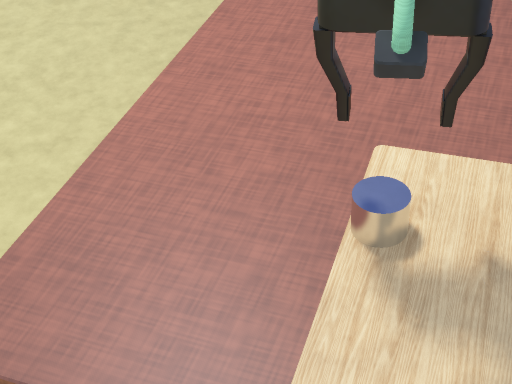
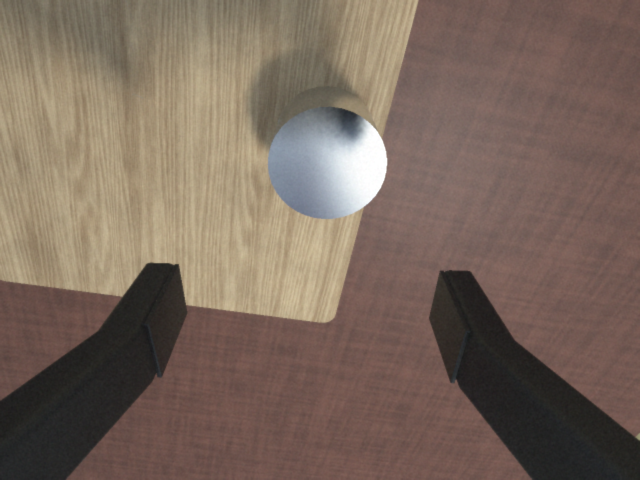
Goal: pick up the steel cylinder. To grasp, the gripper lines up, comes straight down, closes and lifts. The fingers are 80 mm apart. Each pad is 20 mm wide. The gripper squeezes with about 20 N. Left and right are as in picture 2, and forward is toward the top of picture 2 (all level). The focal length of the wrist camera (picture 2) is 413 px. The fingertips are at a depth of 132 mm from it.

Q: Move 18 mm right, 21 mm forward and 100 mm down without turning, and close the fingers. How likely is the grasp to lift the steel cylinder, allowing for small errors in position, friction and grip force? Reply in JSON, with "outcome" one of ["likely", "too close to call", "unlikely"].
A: {"outcome": "too close to call"}

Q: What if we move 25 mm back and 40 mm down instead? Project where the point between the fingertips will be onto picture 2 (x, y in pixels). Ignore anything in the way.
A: [311, 280]

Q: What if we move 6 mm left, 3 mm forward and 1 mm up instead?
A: [290, 285]
